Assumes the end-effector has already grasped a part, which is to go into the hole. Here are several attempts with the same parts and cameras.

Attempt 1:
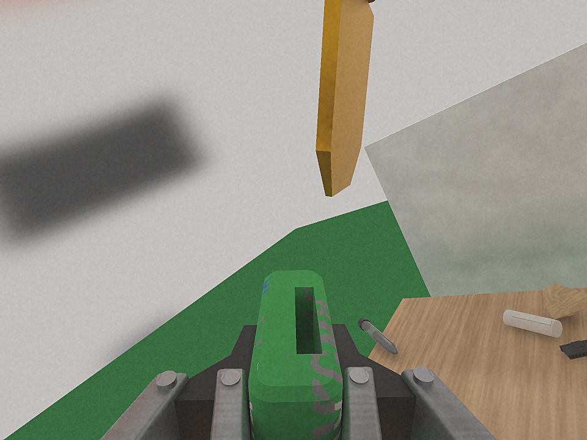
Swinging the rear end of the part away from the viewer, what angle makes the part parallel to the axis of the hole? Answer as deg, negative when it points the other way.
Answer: -2
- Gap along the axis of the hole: 36.9 mm

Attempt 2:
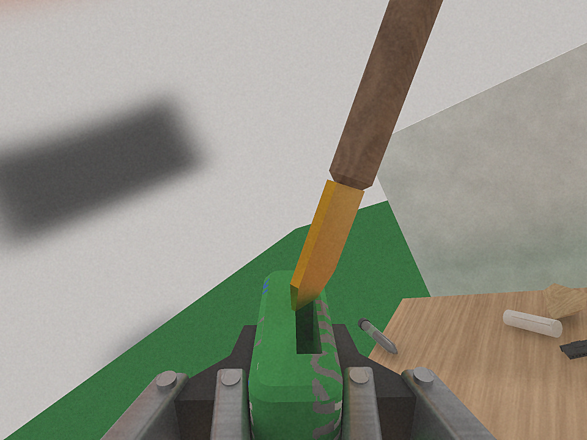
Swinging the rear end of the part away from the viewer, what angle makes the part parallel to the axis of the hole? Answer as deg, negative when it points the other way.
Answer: -9
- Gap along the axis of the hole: 2.3 mm

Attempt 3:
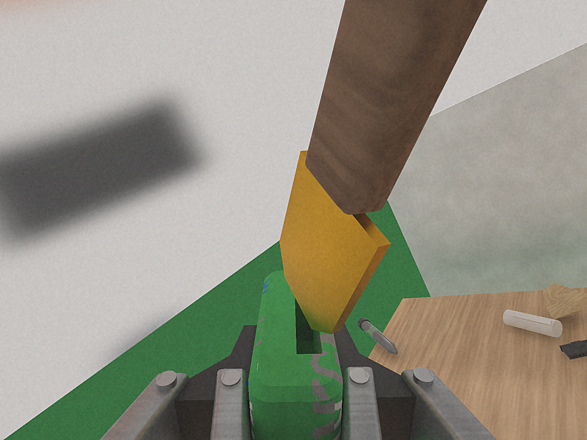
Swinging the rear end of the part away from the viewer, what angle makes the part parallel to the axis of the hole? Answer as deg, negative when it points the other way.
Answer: 24
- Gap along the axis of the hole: 8.6 mm

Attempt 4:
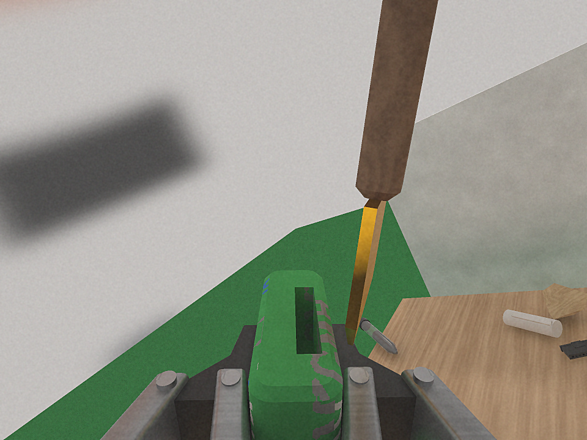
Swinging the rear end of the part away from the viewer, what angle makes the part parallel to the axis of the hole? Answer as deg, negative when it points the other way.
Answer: -1
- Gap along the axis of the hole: 1.2 mm

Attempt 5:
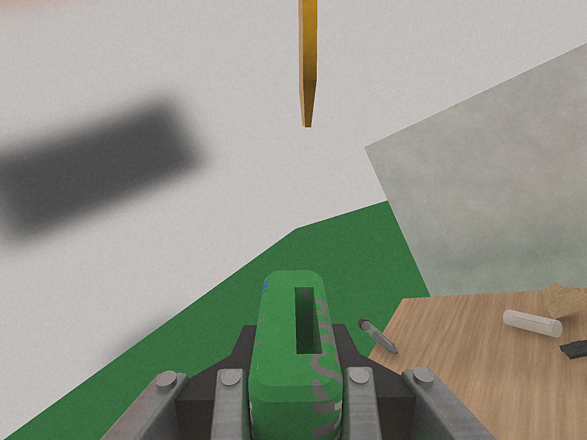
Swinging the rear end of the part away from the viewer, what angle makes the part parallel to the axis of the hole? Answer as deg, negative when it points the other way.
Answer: 0
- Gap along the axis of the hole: 48.6 mm

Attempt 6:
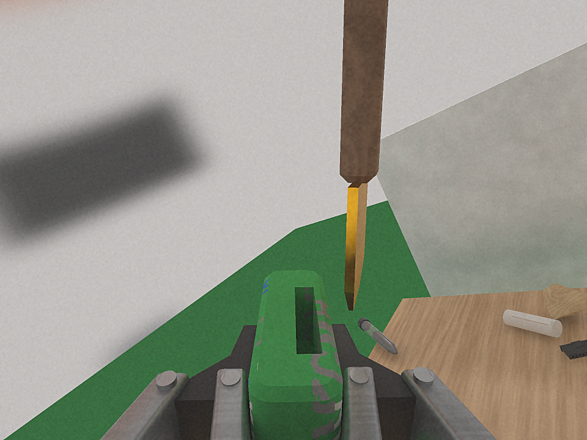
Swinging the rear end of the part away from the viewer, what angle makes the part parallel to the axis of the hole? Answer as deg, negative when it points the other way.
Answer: -3
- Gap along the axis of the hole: 1.3 mm

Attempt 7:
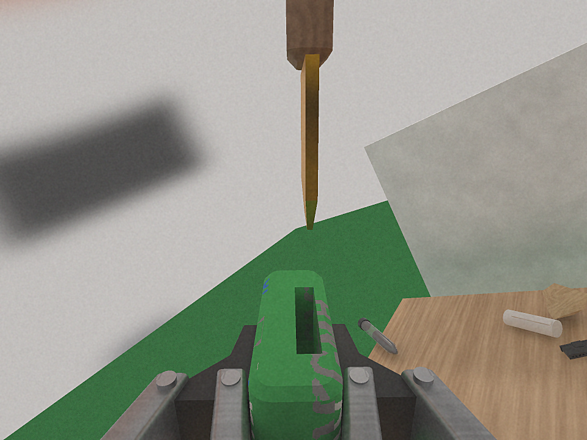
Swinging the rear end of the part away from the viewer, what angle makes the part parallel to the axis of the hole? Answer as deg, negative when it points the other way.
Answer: 0
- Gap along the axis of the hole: 27.0 mm

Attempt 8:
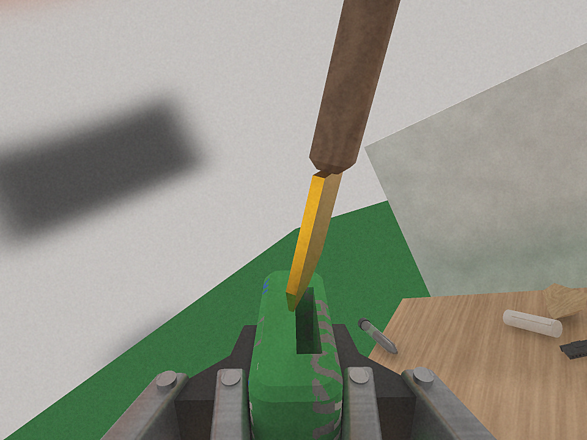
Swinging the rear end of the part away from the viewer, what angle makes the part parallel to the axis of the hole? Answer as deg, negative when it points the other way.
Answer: 1
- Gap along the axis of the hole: 6.8 mm
